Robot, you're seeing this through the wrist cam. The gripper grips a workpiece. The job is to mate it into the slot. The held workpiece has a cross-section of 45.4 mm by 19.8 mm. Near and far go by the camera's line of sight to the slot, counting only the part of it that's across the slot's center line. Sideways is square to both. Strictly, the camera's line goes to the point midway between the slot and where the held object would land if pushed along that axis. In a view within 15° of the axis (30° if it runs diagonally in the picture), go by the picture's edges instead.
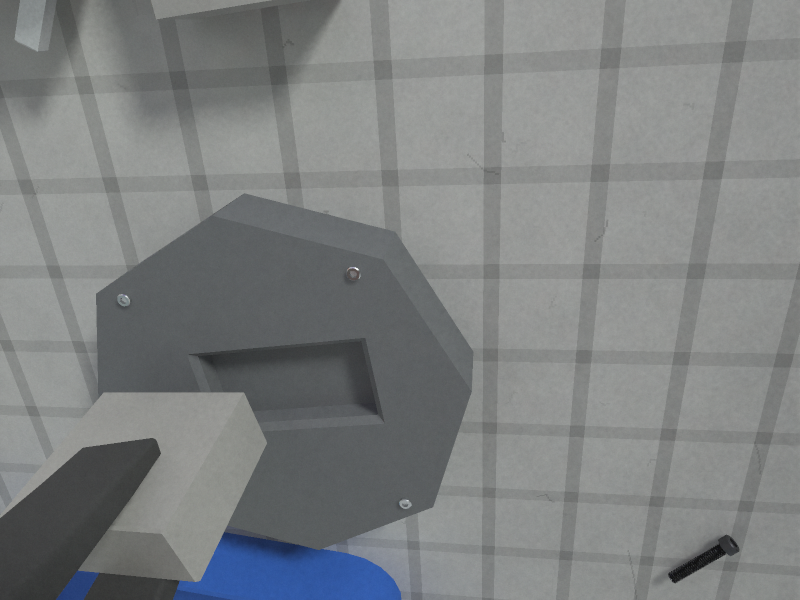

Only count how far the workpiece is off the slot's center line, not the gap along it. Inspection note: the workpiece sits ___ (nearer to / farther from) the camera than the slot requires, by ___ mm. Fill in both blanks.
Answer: Farther from, 17 mm

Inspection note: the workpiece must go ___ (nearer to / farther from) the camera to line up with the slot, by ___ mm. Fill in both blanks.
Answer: Nearer to, 17 mm

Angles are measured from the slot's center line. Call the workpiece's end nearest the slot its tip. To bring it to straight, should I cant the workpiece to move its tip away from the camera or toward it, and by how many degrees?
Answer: Tip away from the camera, 11°

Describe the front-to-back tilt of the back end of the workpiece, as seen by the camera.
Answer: Leaning away from the camera

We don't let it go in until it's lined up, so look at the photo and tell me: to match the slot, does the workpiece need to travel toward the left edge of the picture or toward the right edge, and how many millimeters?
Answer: Toward the right edge, 20 mm
